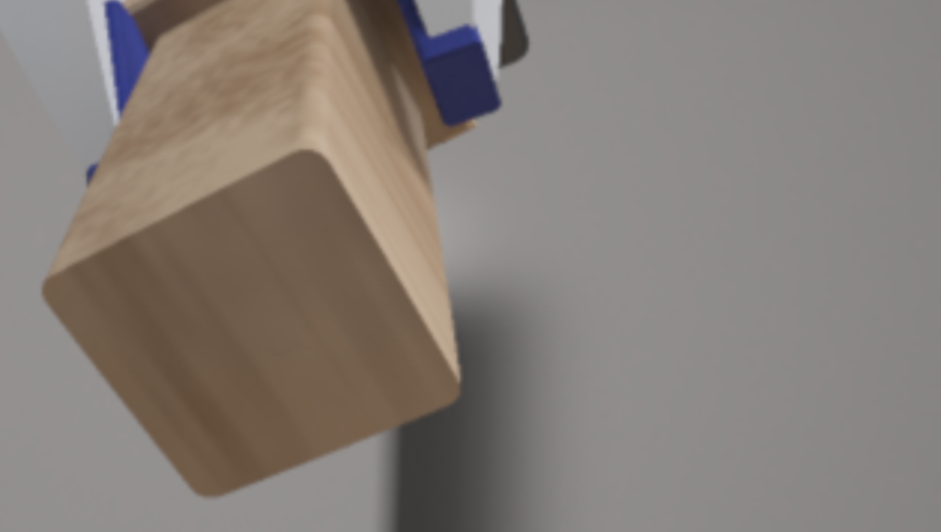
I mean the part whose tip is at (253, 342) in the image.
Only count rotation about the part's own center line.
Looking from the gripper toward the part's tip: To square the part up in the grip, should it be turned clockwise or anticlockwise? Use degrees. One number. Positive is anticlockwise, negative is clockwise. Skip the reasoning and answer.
+8
